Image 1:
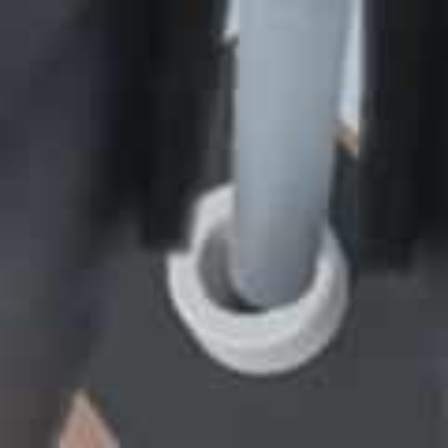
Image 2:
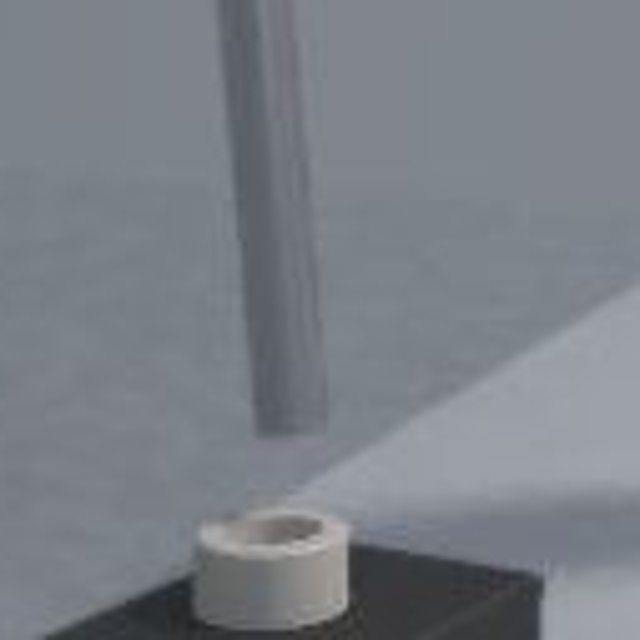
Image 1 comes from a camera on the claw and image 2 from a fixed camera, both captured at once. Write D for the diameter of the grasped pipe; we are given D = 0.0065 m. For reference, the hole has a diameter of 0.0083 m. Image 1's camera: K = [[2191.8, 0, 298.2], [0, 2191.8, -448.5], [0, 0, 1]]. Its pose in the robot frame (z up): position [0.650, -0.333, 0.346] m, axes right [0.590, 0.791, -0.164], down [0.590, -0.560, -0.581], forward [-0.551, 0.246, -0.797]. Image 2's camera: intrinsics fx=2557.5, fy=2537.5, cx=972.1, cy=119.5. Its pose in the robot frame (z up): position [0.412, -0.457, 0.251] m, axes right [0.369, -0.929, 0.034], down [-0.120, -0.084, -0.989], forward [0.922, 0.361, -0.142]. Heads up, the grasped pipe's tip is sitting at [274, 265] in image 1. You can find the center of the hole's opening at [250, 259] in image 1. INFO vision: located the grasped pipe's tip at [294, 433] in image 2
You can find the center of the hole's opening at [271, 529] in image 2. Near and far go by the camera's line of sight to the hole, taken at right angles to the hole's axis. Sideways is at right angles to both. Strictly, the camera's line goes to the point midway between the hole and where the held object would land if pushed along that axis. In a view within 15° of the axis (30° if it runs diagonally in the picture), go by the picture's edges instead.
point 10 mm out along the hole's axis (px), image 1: [225, 215]
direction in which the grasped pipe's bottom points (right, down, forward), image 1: [-0.04, 0.61, 0.79]
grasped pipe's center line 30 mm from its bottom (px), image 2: [263, 93]
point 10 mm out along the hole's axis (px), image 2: [271, 416]
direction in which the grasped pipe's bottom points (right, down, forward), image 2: [0.09, 1.00, -0.02]
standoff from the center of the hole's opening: 0.74 cm
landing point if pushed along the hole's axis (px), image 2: [294, 515]
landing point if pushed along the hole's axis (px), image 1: [291, 296]
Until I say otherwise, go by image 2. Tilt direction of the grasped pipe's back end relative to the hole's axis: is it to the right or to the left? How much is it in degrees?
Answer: left, 5°
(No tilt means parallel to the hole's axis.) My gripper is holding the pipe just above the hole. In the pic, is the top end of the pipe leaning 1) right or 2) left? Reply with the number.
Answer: 2
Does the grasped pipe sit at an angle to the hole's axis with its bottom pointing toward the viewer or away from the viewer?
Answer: toward
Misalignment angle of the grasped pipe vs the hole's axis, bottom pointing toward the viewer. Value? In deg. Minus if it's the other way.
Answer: +11
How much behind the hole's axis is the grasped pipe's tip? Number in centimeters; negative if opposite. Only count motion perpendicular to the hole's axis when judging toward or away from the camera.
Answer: +0.38
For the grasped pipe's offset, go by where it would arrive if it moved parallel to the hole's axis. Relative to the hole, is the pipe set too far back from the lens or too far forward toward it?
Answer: Too far back from the lens, 3.8 mm.
